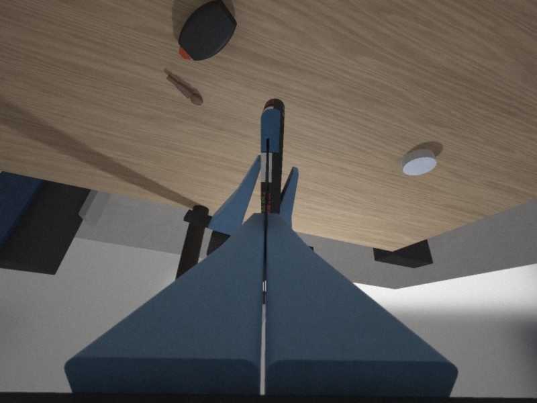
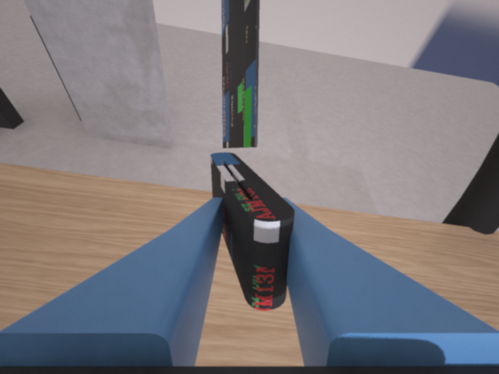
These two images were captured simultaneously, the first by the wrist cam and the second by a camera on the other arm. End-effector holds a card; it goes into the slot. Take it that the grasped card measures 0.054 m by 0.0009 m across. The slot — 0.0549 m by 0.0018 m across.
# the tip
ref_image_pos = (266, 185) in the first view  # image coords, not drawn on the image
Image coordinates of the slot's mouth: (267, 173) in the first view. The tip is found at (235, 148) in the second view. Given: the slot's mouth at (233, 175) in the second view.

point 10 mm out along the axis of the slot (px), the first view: (266, 179)
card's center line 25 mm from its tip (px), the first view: (266, 197)
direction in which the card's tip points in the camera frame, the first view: [0.00, -0.37, 0.93]
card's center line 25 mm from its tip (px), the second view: (235, 86)
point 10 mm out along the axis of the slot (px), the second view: (233, 153)
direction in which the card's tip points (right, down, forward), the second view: [-0.01, 0.99, 0.16]
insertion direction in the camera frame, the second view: [-0.02, 0.93, 0.37]
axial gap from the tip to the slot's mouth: 13.2 mm
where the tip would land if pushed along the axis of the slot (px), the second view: (235, 176)
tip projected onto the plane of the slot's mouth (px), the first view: (267, 176)
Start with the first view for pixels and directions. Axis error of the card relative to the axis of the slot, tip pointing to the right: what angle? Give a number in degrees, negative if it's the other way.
-2.0
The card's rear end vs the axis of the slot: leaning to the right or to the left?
right
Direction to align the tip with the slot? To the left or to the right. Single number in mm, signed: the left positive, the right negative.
0.5
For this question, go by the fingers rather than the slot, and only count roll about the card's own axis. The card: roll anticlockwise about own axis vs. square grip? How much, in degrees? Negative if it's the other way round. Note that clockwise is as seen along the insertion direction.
0.0
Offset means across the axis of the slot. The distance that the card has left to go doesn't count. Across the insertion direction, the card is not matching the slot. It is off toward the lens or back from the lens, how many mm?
Back from the lens, 2.5 mm.
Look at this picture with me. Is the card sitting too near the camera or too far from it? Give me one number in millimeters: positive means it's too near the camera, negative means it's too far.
-2.5 mm
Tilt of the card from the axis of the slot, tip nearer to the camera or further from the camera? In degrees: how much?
12.3 deg further
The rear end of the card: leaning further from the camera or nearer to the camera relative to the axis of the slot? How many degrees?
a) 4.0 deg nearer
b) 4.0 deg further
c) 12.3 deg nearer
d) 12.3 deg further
c
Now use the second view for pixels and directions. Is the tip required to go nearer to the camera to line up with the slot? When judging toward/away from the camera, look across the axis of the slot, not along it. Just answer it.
no
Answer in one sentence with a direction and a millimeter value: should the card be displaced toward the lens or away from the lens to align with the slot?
It should be displaced 2.5 mm away from the lens.
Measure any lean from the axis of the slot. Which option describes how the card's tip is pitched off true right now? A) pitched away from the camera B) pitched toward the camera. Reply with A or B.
B
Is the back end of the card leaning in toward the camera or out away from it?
away
